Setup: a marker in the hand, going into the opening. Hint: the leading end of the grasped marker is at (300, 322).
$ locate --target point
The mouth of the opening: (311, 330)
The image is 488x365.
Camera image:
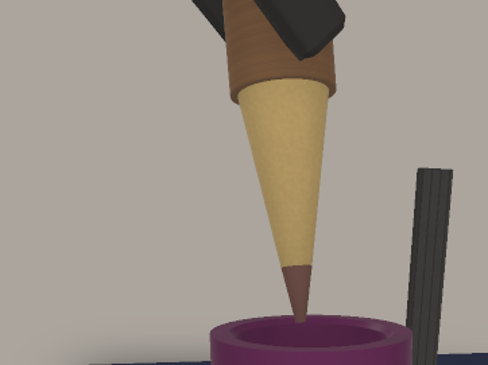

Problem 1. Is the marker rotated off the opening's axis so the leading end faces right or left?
Right
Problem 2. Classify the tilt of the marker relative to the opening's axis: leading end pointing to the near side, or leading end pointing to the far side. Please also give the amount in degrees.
10° to the near side
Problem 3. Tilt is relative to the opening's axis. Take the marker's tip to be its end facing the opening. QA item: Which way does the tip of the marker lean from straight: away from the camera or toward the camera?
The tip leans 10° toward the camera.
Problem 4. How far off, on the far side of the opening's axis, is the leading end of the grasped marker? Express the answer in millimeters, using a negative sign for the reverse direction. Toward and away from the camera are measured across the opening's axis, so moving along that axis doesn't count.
6.6
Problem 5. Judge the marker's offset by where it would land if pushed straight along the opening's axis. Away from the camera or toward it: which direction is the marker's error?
Away from the camera.
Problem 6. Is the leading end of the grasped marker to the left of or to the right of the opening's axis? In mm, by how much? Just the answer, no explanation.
1.8 mm left
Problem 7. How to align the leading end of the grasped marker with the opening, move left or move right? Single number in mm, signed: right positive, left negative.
1.8
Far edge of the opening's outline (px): (310, 318)
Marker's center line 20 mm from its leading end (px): (292, 209)
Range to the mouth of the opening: 13.0 cm
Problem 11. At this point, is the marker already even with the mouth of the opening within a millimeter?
Yes
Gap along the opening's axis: 0.3 mm
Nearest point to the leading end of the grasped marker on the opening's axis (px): (311, 328)
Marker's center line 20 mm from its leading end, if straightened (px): (300, 207)
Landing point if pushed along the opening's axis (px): (300, 324)
